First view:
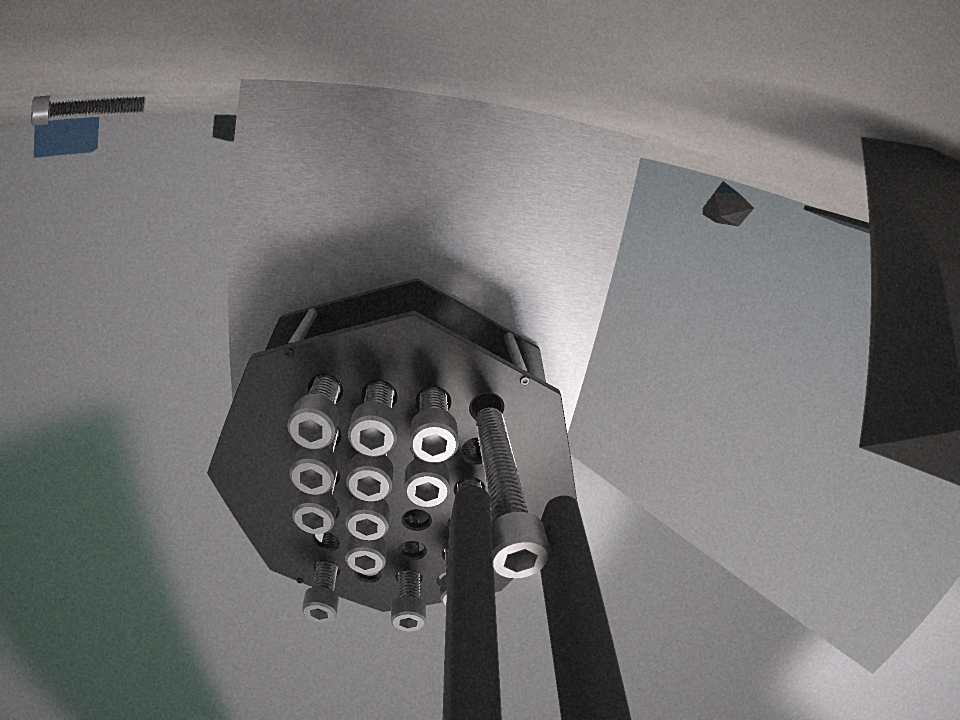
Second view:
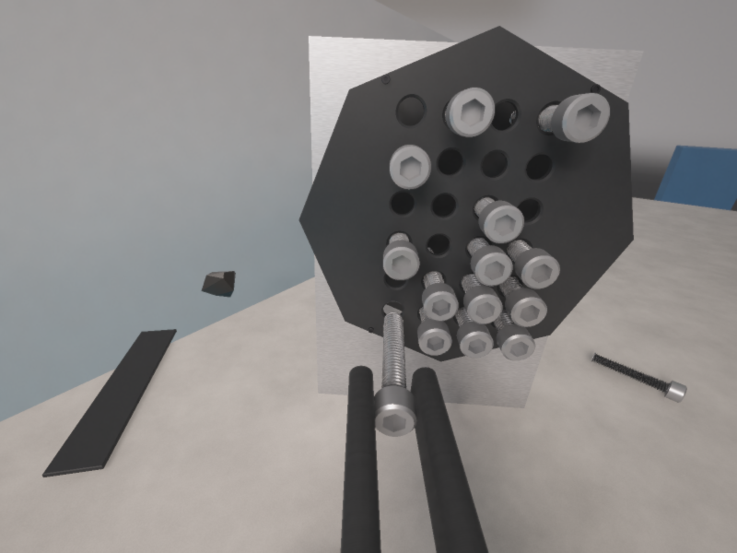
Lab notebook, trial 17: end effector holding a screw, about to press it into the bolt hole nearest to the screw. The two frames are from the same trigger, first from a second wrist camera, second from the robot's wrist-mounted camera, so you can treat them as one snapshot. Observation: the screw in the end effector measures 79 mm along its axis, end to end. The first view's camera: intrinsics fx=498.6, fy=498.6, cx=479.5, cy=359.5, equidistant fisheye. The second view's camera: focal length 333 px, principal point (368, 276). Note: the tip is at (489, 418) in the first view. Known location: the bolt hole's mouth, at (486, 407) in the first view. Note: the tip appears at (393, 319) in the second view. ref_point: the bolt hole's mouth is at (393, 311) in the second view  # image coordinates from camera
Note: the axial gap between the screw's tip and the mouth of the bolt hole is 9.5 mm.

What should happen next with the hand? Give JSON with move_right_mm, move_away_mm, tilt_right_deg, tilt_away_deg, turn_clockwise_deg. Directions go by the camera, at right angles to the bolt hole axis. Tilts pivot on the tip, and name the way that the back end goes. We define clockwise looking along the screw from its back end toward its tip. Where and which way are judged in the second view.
{"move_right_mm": 0.0, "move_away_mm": -0.3, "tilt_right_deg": 1, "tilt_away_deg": 0, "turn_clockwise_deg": 0}
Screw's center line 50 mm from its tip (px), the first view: (506, 497)
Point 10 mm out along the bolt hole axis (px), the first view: (489, 420)
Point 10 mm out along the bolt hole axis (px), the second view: (393, 319)
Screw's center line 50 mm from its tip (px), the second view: (393, 374)
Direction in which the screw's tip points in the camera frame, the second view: [0.06, -0.43, 0.90]
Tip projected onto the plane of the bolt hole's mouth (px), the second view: (393, 311)
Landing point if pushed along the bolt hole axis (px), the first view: (486, 407)
